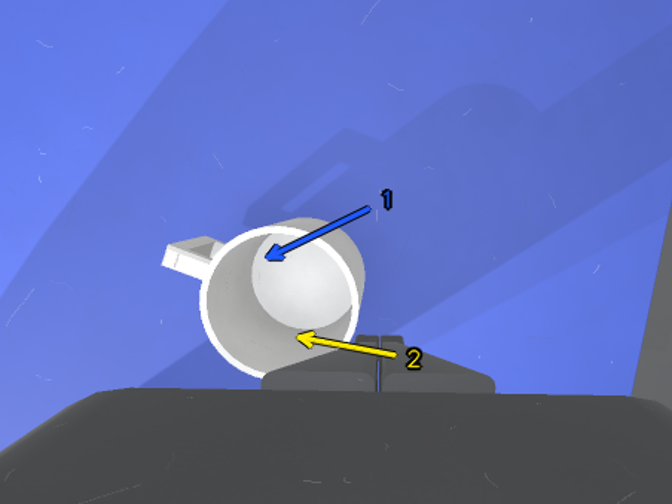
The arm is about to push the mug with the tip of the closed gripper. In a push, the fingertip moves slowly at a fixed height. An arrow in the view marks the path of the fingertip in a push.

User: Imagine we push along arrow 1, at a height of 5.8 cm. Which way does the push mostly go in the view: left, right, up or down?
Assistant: left

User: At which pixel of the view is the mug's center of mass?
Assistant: (288, 283)

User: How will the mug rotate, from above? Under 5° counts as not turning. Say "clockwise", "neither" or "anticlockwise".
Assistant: anticlockwise
